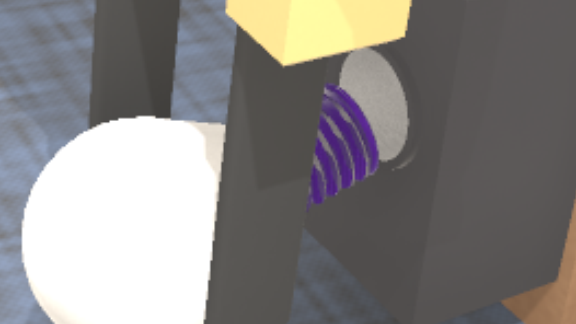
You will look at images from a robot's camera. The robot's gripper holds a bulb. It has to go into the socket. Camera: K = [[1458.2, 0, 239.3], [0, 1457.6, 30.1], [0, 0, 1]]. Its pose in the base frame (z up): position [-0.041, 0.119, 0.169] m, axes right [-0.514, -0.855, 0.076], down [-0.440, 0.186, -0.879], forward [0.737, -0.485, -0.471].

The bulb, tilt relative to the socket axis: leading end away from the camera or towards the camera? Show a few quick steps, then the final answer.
If it were straight, the bulb would be seen about 58° from end-on
It's seen about 68° from end-on
Its rear end leans 68 - 58 = 10° away from the camera, so its leading end points towards the camera
=> Towards
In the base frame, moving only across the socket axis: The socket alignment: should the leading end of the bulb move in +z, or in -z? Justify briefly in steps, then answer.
Move down in the image ≈ -2.8 mm, along [-0.61, 0.00, -0.79]
Move away from the camera ≈ -2.3 mm, along [0.79, 0.00, -0.61]
z: -2.8 × -0.79 + -2.3 × -0.61 = 3.6 mm
=> +z
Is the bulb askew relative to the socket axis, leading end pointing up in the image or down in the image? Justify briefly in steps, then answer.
Leading end at (350, 127)
50 mm back along its center line: (76, 272)
If it were straight, that would be at (67, 203)
The difference has a component of 71.1 px down in the image
At about 6.85 px/mm, that's 71.1 / 6.85 = 10.4 mm
Its rear end leans asin(10.4 / 50) = 12° that way, so its leading end points up in the image
=> Up
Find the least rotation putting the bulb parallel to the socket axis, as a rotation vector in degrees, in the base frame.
[15, 0, 0]
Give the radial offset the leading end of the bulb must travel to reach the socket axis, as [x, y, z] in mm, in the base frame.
[-0.1, 0.0, 3.6]
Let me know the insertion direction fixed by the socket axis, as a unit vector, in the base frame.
[0.00, -1.00, 0.00]
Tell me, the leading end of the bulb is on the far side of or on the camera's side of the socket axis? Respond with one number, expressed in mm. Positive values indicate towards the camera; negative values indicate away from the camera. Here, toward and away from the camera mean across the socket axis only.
-2.3
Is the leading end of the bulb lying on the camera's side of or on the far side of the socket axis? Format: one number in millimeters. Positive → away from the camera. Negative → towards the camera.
2.3
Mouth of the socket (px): (372, 104)
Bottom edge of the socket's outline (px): (387, 160)
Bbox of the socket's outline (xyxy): [339, 48, 407, 160]
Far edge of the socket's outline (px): (343, 112)
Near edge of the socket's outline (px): (404, 95)
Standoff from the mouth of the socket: 3.7 mm
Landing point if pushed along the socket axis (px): (369, 122)
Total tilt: 15°
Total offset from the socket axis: 3.6 mm
